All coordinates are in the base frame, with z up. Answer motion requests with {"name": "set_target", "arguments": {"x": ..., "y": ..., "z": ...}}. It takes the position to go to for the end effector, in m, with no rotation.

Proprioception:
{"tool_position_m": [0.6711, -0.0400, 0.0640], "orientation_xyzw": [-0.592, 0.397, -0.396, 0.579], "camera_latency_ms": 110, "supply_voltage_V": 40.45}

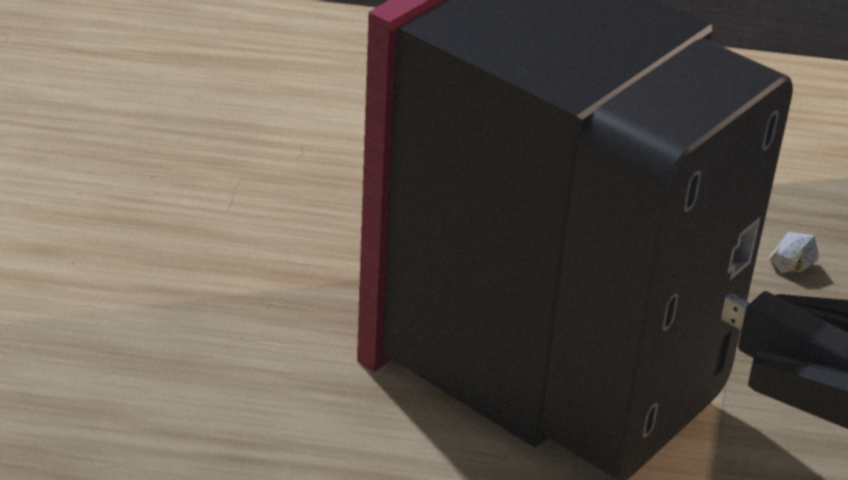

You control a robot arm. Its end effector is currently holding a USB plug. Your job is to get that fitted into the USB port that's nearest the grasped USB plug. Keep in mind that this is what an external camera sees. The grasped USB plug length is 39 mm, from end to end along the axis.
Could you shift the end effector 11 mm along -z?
{"name": "set_target", "arguments": {"x": 0.6711, "y": -0.0400, "z": 0.0530}}
